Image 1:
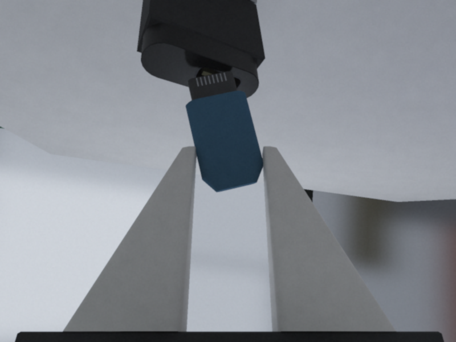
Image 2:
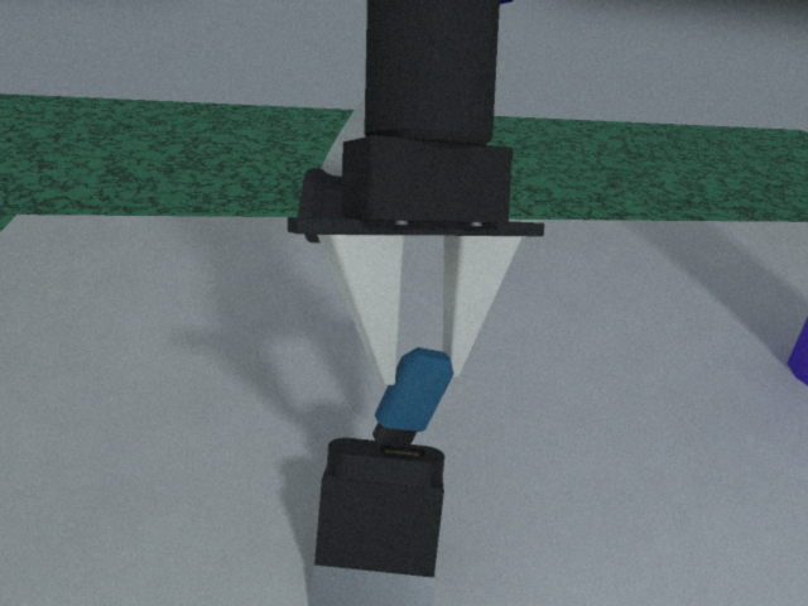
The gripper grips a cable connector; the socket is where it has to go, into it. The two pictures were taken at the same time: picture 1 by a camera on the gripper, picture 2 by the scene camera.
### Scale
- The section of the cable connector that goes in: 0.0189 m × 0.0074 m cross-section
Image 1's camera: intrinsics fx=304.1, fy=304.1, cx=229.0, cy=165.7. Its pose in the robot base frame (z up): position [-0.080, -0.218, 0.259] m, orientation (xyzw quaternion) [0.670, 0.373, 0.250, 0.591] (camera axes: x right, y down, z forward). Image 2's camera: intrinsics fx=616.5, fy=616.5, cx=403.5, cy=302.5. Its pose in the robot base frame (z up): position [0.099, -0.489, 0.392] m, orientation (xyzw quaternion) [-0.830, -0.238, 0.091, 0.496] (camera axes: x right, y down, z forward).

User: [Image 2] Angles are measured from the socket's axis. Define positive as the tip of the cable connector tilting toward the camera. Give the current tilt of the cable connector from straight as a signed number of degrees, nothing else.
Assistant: -12

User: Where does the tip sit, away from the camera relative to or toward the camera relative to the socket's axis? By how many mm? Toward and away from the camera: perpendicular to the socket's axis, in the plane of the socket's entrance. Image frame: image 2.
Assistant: Away, 2.4 mm

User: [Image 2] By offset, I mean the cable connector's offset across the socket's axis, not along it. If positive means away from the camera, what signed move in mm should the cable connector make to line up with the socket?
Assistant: -2.4 mm

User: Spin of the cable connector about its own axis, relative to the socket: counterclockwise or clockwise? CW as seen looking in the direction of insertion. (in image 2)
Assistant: Counterclockwise

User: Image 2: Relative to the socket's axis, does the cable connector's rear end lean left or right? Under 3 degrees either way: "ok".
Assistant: Right

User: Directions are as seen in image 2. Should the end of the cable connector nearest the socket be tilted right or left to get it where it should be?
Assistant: right

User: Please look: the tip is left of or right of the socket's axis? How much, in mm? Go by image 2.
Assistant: Left, 5.3 mm

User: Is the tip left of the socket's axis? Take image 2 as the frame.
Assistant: Yes
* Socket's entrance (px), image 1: [218, 79]
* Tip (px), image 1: [210, 78]
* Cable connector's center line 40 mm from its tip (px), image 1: [232, 171]
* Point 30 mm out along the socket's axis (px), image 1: [222, 137]
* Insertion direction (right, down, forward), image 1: [-0.06, -0.88, 0.48]
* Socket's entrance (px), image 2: [402, 450]
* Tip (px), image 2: [391, 439]
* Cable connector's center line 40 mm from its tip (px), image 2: [427, 366]
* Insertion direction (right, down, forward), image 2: [-0.10, 0.98, 0.15]
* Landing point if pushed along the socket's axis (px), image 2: [390, 447]
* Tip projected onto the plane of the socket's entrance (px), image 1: [209, 71]
